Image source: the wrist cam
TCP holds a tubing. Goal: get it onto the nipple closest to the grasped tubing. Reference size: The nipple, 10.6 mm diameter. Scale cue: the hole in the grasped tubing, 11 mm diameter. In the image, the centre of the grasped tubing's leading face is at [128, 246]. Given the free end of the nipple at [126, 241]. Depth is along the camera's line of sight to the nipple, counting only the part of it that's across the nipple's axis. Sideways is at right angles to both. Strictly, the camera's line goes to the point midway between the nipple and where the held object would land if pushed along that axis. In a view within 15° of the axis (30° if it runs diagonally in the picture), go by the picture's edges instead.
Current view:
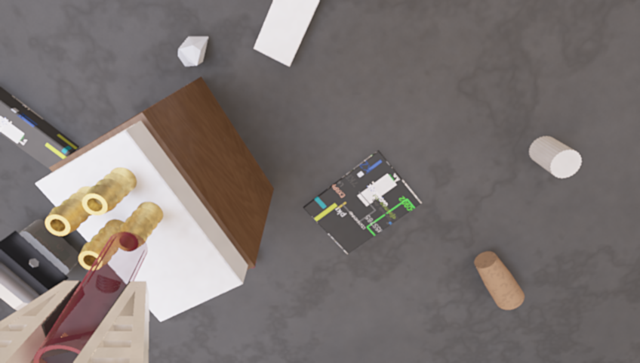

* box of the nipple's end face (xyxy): [114, 231, 138, 251]
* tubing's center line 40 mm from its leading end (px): [75, 341]
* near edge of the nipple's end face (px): [132, 234]
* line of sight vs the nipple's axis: 40°
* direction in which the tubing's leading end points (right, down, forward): [-0.08, -0.47, 0.88]
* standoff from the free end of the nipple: 2.2 mm
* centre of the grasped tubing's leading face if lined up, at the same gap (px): [123, 245]
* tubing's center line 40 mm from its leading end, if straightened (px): [59, 333]
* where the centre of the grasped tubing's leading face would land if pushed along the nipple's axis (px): [130, 243]
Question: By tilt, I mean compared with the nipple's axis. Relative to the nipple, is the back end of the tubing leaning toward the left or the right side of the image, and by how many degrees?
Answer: Toward the right side, 6 degrees
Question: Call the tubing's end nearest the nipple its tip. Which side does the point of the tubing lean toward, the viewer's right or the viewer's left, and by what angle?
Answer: The viewer's left, 6°
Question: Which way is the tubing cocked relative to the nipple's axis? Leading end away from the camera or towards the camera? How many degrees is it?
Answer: 0°
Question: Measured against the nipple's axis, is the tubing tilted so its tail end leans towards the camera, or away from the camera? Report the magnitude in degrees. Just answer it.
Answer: 0°
